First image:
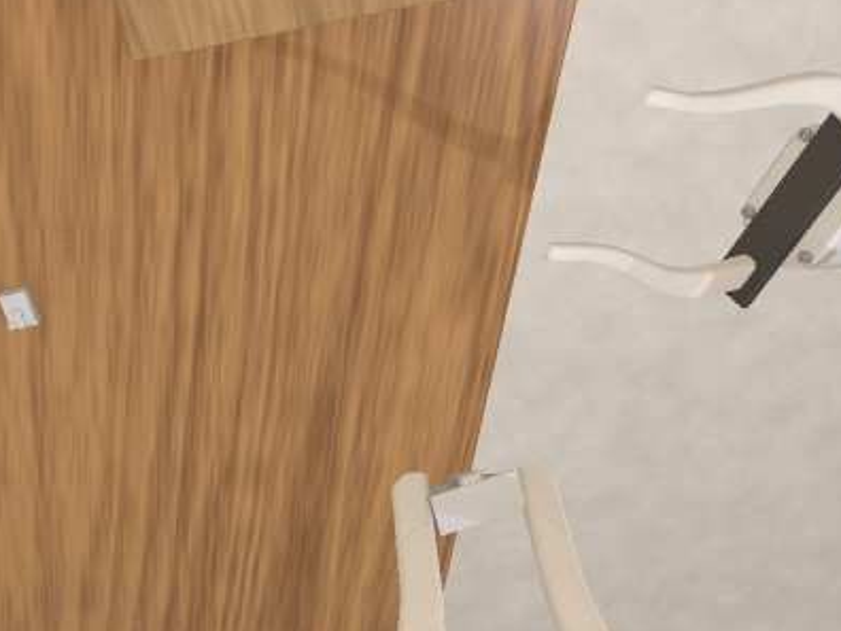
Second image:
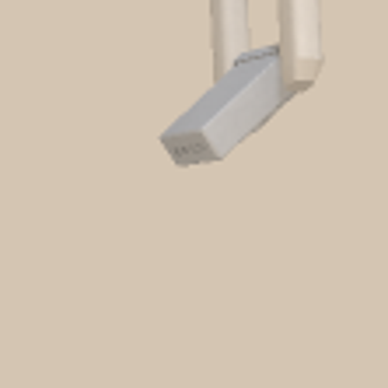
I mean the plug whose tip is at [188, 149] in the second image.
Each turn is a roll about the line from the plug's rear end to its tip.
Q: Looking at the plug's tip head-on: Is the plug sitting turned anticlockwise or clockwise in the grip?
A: Clockwise
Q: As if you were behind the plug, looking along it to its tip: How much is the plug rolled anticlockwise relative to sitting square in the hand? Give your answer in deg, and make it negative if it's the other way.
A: 13
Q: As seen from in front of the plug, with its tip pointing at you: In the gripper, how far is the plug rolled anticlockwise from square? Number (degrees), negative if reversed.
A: -13
